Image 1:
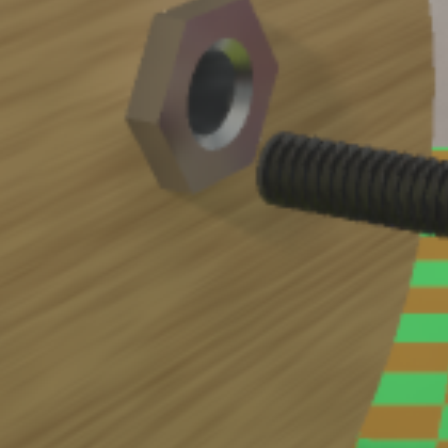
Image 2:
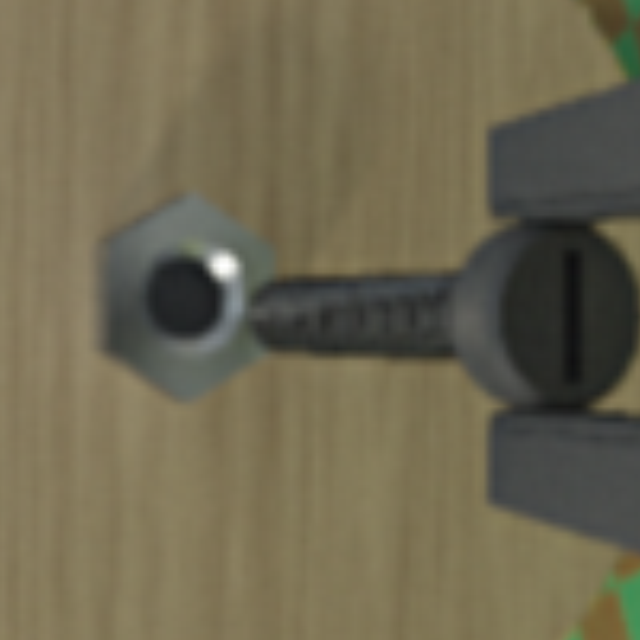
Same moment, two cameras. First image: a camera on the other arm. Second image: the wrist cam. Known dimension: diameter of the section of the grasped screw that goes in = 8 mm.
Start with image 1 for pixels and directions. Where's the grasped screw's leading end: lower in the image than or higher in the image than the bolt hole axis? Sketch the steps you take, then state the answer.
Tip at [275, 167], bolt hole at [220, 94]
Gap along the axis ≈ 7.8 mm
Pushed straight in, it lands at [213, 156]
Its miss has a component of 62.7 px down in the image
Scale that way ≈ 9.57 px/mm
Offset = 62.7 / 9.57 = 6.6 mm
Answer: Lower

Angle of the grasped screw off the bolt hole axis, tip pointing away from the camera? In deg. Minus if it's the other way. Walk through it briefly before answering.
If it were straight, the grasped screw would be seen about 58° from end-on
It's seen about 58° from end-on
Its tail end leans 58 - 58 = 0°
Answer: 0

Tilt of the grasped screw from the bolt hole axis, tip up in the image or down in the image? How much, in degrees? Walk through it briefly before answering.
Tip at [275, 167]
10 mm back along its center line: [358, 183]
If it were straight, that would be at [358, 183]
The difference has a component of 0.0 px down in the image
At about 9.87 px/mm, that's 0.0 / 9.87 = 0.0 mm
Its tail end leans asin(0.0 / 10) = 0° that way
Answer: 0 deg
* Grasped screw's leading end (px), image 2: [280, 316]
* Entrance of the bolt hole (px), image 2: [191, 297]
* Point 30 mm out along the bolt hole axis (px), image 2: [324, 295]
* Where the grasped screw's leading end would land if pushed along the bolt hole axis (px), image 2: [247, 316]

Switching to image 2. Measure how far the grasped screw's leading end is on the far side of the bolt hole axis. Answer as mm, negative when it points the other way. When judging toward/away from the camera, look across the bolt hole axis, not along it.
+6.3

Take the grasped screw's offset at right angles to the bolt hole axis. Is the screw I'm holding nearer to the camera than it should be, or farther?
It's farther than it should be.
